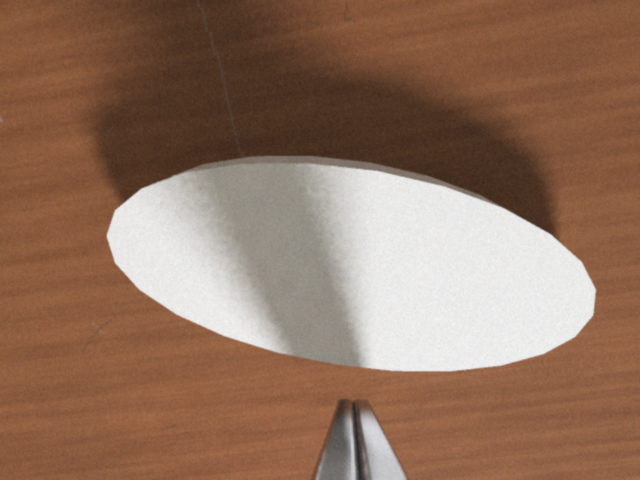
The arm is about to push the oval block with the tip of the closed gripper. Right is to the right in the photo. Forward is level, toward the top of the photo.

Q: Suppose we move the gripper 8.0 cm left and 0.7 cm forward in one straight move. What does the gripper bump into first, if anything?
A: Nothing
